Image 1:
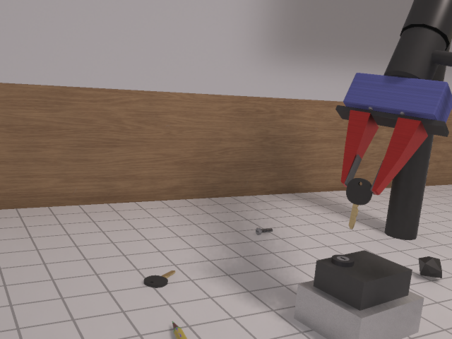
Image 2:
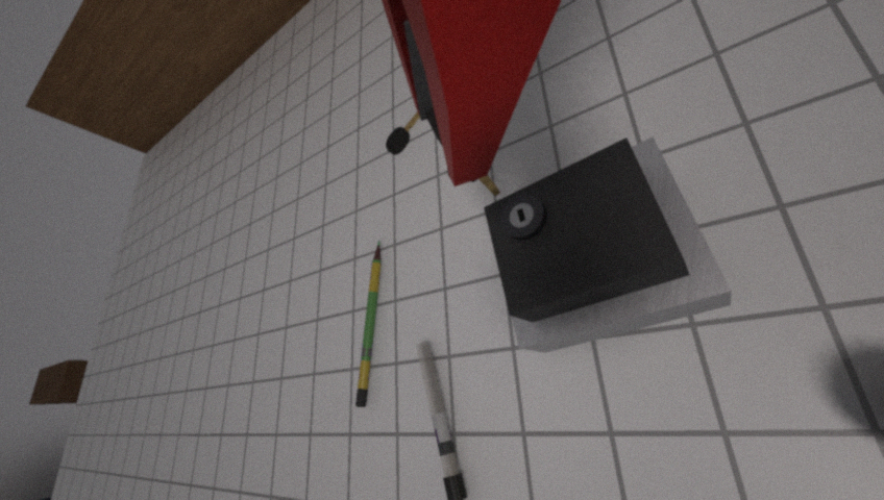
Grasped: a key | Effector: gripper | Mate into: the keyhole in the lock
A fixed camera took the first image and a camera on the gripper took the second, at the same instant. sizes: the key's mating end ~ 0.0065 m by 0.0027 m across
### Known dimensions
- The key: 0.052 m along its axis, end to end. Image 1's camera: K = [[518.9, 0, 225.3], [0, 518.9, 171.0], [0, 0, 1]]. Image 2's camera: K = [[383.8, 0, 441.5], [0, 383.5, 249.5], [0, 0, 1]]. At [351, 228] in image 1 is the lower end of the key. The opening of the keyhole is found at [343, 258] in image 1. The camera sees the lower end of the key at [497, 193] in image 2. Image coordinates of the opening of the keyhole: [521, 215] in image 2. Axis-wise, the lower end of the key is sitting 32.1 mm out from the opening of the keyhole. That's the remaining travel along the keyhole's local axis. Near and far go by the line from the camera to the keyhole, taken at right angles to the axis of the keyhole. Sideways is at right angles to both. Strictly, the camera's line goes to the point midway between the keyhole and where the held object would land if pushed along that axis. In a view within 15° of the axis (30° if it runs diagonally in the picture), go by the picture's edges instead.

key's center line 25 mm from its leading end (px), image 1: [356, 204]
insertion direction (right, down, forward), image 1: [-0.08, 0.98, 0.19]
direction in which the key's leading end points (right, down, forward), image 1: [-0.17, 0.98, 0.13]
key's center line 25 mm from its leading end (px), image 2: [471, 164]
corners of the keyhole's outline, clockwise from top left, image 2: [516, 210], [522, 207], [525, 220], [520, 222]
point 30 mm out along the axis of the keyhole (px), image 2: [492, 191]
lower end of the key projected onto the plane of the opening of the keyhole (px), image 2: [528, 218]
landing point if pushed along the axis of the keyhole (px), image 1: [347, 259]
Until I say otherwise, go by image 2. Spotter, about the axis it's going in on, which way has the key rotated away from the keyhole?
Counterclockwise
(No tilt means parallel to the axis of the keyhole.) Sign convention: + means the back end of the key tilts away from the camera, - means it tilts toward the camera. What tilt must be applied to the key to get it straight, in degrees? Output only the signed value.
+3
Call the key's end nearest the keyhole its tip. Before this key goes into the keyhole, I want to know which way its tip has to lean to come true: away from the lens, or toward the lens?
Toward the lens
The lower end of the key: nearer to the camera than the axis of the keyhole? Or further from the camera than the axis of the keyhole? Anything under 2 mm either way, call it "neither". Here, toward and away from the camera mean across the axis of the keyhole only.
nearer
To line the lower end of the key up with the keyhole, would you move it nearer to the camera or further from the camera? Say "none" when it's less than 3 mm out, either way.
further
